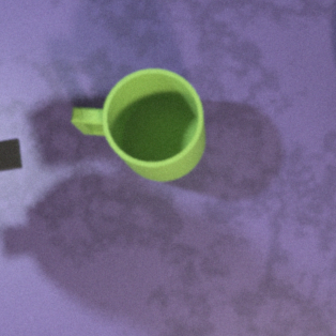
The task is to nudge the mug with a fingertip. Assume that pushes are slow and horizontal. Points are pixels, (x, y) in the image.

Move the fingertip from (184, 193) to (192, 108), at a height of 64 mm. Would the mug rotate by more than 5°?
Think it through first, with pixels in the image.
In the image, it goes mostly up.
The center of mass is at (151, 129). Projected to the push's height, it's at (147, 121).
The push's line passes right of the center of mass.
Pushing up, right of the center of mass, turns it counterclockwise.
Answer: Yes
